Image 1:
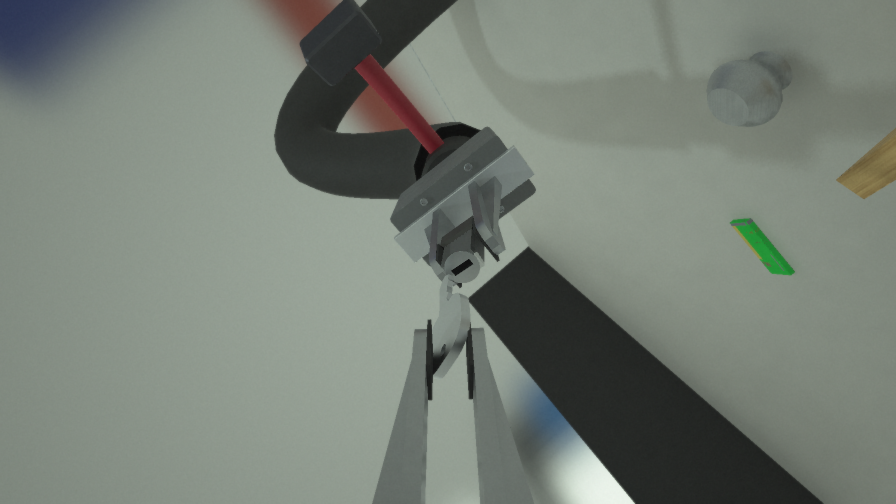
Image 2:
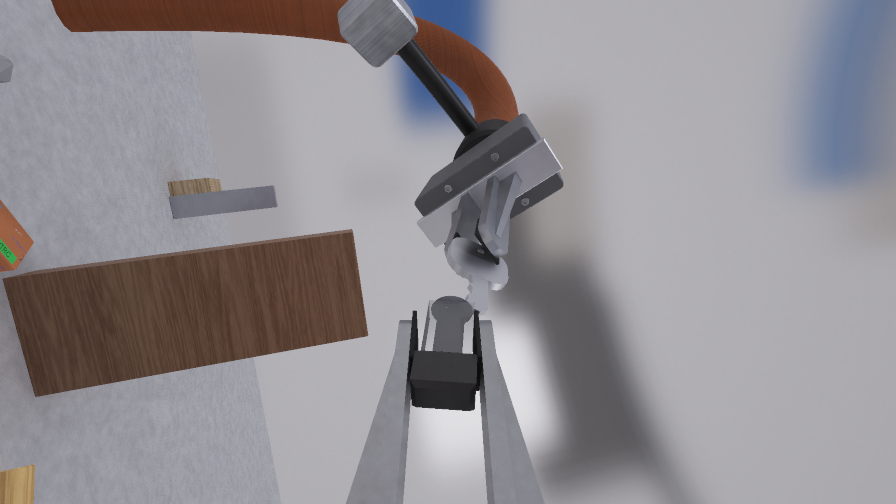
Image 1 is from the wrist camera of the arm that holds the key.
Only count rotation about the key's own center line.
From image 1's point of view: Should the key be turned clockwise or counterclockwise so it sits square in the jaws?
Counterclockwise
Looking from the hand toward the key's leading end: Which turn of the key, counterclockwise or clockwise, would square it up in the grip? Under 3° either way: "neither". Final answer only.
Counterclockwise
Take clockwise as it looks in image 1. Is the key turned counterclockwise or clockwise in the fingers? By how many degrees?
Clockwise, 27.4°
